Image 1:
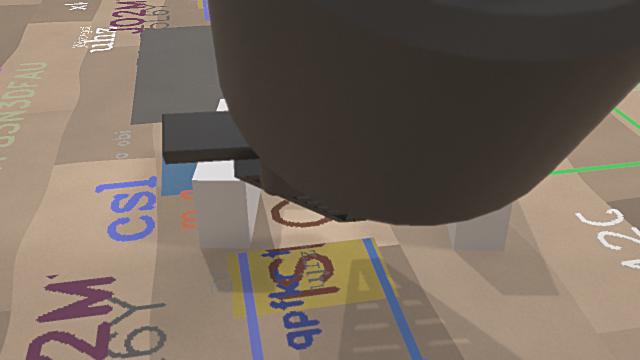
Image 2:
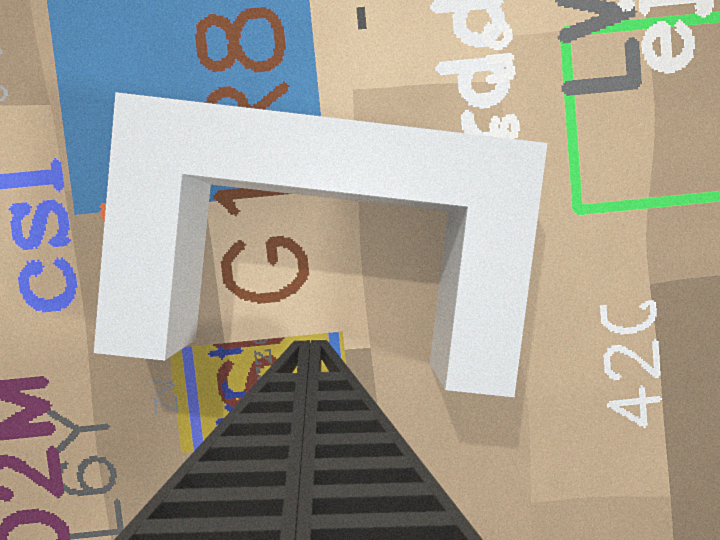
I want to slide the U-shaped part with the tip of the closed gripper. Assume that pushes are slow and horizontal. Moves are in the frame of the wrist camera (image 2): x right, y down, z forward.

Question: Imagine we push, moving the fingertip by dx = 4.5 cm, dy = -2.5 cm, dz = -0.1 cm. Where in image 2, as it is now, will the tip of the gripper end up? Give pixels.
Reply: (497, 243)

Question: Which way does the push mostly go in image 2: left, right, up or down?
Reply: right

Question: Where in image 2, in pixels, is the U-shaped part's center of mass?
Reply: (325, 217)

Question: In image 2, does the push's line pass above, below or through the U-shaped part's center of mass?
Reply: Below it

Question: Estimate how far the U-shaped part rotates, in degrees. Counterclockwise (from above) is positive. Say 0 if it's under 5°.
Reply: 27

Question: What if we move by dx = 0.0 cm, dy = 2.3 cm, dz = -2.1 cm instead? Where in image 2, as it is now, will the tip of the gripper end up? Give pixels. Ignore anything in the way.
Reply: (302, 473)
